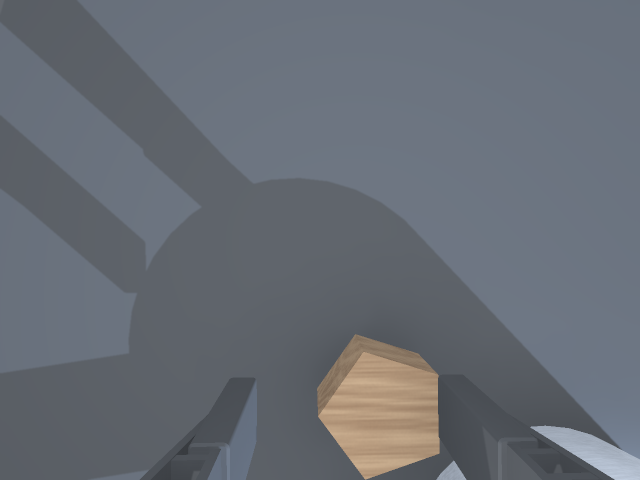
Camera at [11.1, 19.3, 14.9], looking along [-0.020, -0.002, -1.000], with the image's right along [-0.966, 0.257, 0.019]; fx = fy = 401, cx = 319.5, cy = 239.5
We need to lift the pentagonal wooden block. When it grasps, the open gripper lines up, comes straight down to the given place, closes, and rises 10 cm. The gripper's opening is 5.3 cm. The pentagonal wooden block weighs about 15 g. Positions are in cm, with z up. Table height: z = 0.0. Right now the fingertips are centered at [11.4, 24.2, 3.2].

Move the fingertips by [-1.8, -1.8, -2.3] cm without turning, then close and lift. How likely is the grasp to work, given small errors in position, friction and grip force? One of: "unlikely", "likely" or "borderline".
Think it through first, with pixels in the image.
Open fingertips: [301, 319] and [452, 317]
Their height above the table: 0.9 cm
Way in: clear.
The fingers overlap it by 1.5 cm from their tips.
They only catch its edge, so the first finger pushes it aside.
Answer: unlikely

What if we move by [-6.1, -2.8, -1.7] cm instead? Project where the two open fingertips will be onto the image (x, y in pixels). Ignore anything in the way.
[418, 260] and [572, 258]

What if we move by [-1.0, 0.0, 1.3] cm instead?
[288, 420] and [491, 416]

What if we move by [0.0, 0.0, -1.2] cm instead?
[262, 394] and [426, 391]

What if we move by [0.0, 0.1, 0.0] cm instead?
[257, 412] and [438, 409]

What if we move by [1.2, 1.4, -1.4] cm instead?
[236, 443] and [399, 440]

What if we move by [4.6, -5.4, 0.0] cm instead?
[55, 269] and [239, 267]

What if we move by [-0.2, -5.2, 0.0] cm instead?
[217, 236] and [397, 235]
